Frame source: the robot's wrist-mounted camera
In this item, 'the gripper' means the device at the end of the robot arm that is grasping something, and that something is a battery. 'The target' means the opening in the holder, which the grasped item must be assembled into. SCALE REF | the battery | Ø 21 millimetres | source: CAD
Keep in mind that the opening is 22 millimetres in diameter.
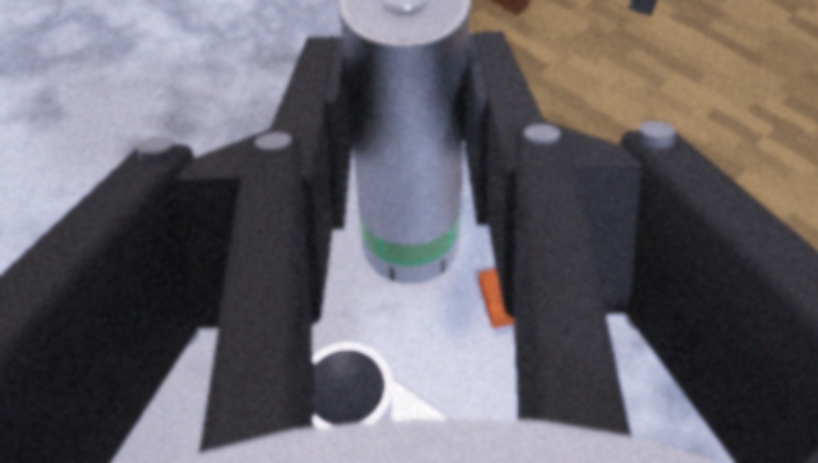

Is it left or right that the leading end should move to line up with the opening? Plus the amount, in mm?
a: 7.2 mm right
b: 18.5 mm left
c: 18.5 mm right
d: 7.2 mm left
b

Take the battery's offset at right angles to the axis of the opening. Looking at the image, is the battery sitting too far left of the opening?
No

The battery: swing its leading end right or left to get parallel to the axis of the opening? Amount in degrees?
0 degrees

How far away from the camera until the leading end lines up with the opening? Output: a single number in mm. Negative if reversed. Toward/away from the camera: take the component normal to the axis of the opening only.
2.6

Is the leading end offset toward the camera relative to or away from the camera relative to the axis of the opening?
Toward

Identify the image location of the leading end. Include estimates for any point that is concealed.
(410, 241)

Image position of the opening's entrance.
(345, 386)

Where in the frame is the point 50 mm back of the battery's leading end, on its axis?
(406, 83)

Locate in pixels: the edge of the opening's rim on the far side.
(342, 348)

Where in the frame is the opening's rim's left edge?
(303, 391)

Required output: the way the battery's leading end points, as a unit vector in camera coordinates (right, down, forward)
[0.00, 0.70, 0.72]

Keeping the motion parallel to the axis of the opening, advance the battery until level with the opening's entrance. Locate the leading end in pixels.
(414, 387)
